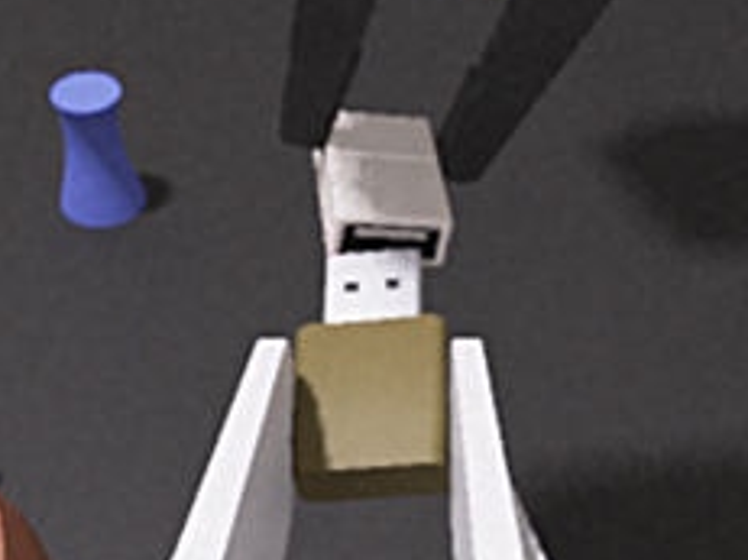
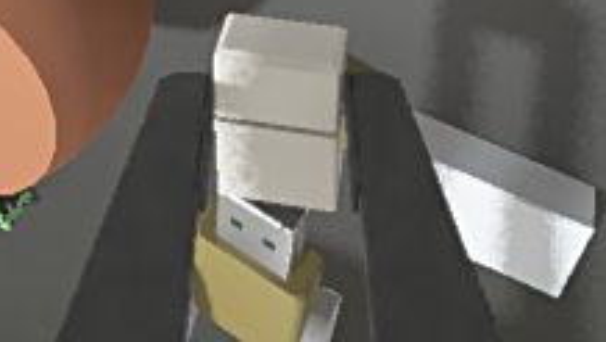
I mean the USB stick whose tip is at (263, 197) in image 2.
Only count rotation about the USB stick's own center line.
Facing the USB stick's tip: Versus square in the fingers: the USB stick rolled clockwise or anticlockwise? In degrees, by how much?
clockwise, 8.2°
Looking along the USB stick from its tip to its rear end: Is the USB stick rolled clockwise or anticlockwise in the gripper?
clockwise
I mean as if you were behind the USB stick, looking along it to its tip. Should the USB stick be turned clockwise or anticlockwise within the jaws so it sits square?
clockwise
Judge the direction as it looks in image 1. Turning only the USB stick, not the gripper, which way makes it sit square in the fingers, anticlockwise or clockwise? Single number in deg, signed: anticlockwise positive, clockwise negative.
-8.2
